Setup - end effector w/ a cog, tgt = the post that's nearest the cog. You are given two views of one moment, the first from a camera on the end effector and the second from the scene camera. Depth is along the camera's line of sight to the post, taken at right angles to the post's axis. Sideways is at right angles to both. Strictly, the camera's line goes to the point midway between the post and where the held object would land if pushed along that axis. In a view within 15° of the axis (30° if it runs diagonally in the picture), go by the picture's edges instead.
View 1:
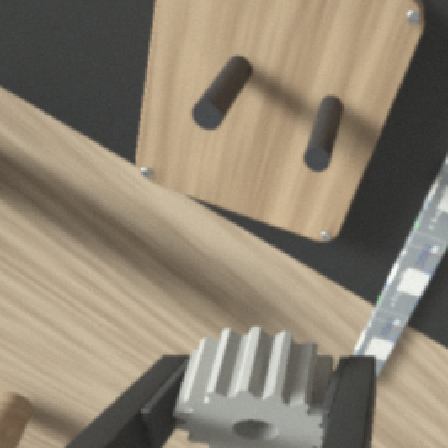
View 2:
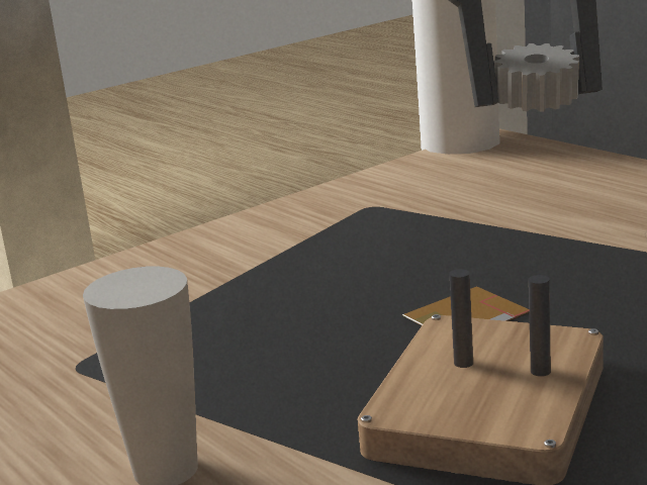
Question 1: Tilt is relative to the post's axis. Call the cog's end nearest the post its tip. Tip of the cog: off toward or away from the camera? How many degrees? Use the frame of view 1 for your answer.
Toward, 9°

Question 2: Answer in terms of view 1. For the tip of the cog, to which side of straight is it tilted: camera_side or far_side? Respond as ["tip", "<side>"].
["tip", "camera_side"]

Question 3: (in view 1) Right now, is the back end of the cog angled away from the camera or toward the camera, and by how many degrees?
Away from the camera, 9 degrees

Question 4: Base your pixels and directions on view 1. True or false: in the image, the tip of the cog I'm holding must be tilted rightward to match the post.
True

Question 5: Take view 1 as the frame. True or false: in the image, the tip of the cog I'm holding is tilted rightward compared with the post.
False

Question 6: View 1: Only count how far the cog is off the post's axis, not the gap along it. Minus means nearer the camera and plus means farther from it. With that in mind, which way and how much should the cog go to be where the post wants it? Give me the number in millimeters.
-10.9 mm

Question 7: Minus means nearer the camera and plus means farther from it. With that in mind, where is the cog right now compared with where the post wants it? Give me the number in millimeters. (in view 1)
+10.9 mm

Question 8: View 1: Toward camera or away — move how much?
10.9 mm toward the camera.
